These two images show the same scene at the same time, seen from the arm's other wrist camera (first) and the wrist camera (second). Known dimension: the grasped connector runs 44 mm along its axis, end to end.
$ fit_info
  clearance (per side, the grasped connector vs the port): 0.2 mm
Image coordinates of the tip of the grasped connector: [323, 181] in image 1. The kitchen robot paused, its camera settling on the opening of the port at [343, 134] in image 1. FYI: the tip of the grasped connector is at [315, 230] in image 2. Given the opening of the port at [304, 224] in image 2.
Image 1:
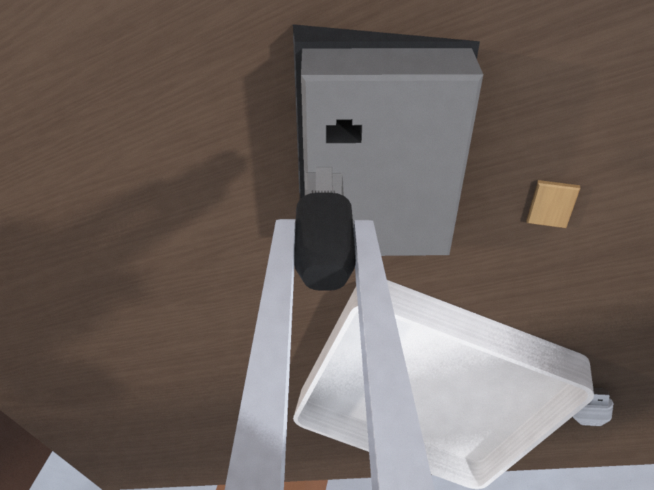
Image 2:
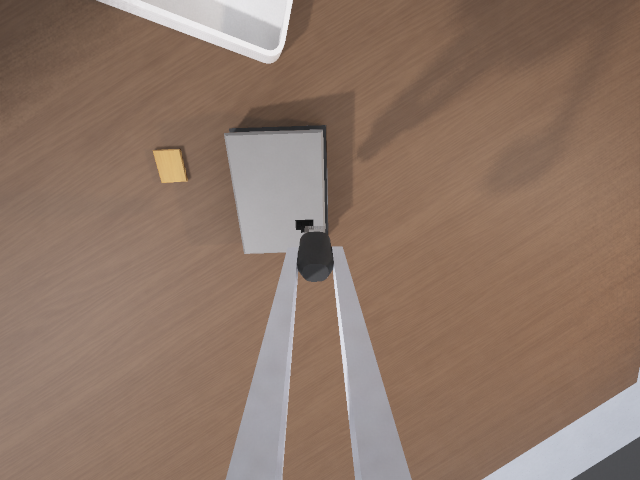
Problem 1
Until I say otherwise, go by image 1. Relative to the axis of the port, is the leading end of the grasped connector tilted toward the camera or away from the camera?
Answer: Away
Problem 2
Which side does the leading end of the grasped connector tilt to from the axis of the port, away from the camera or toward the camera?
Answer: Away
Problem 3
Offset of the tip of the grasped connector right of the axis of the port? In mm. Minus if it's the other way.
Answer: -7.2
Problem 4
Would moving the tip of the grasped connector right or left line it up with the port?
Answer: Right
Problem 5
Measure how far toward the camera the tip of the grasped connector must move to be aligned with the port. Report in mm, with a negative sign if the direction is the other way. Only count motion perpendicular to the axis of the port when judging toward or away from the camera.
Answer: 3.6
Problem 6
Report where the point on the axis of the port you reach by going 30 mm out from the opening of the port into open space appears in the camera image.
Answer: [347, 187]
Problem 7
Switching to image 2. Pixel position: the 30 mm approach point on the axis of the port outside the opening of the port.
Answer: [302, 243]
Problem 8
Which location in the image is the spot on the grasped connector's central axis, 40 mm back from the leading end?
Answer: [315, 267]
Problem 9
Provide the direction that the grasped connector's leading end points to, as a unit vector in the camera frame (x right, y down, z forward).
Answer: [-0.02, -0.44, 0.90]
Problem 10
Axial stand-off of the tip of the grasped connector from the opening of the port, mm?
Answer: 21.3 mm
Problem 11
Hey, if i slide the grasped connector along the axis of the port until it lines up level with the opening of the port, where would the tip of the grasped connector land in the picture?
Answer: [314, 218]
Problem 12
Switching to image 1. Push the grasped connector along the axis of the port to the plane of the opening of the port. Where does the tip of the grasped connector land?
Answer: [323, 144]
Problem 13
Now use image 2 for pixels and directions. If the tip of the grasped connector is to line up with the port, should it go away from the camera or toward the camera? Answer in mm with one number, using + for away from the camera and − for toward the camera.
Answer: 4.5
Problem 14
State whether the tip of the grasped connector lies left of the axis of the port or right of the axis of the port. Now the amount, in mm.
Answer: Right, 6.7 mm
